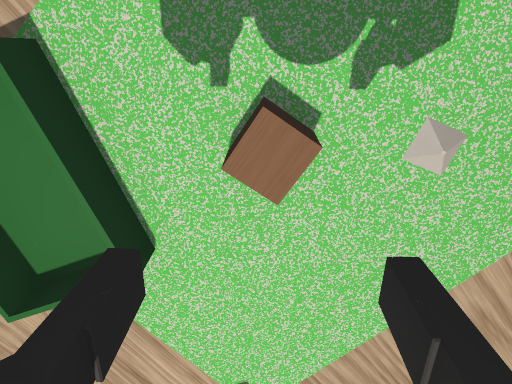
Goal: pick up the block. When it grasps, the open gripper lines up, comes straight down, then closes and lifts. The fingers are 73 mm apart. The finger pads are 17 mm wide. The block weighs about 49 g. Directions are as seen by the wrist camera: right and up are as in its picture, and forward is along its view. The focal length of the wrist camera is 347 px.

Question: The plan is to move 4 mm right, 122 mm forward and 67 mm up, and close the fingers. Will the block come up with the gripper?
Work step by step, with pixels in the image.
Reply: Open fingertips: (209, 128) and (320, 131)
Their height above the table: 15 mm
Way in: clear.
The fingers overlap it by 28 mm from their tips.
Width at the pads: 51 mm
Once gripped, the pads press on it about 15° from head-on.
Weight: about 49 g
Center of mass: (270, 149), 12 mm horizontally from the middle of where it's gripped
The pads can hold that.
Answer: Yes.

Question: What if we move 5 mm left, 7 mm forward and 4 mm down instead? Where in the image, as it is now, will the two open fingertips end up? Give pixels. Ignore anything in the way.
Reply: (136, 280) and (360, 287)

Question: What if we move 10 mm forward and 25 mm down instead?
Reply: (152, 338) and (371, 346)

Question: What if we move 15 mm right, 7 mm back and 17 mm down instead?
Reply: (186, 336) and (443, 345)
